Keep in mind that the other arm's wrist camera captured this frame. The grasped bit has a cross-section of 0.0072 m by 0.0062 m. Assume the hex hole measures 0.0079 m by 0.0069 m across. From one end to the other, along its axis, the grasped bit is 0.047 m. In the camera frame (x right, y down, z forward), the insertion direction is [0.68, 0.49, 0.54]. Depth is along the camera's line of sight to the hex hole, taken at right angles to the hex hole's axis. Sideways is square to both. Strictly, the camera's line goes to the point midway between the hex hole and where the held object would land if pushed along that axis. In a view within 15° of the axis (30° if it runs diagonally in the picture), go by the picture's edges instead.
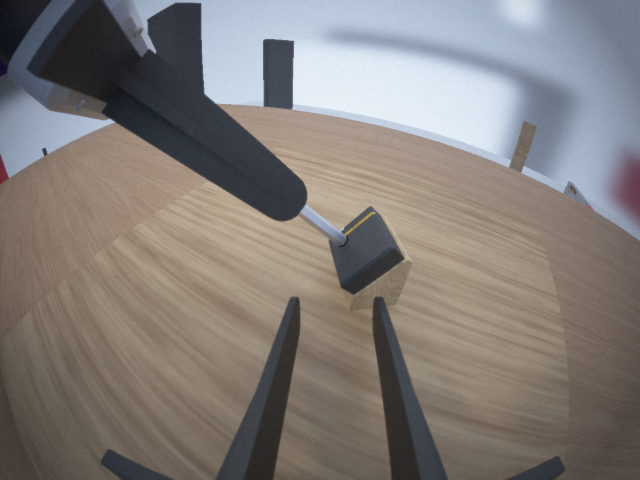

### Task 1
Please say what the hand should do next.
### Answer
It's lined up and straight, so guide it straight in.
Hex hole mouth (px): (342, 241)
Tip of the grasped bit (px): (342, 241)
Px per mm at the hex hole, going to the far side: 1.1
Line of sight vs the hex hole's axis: 53°
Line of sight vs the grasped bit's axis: 53°
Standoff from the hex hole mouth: 0.2 mm
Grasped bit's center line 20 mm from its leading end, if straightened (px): (318, 222)
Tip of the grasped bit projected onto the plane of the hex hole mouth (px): (342, 241)
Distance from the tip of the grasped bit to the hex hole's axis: 0.2 mm
